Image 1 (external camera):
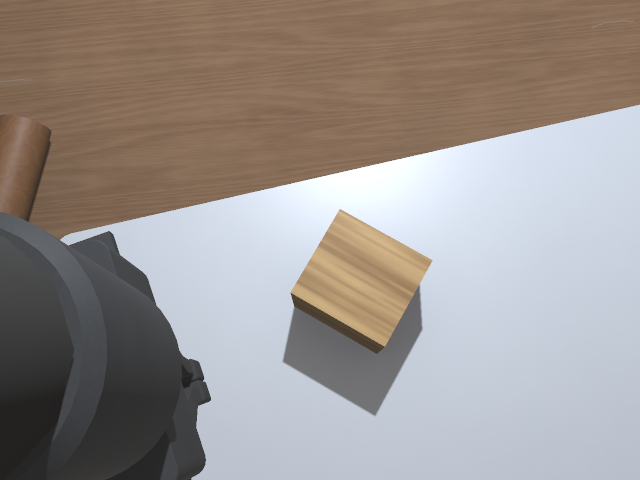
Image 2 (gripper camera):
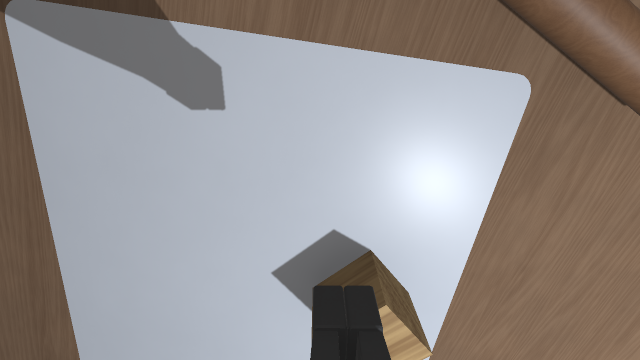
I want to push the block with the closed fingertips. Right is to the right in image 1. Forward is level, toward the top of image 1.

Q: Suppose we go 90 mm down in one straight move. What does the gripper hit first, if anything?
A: Nothing
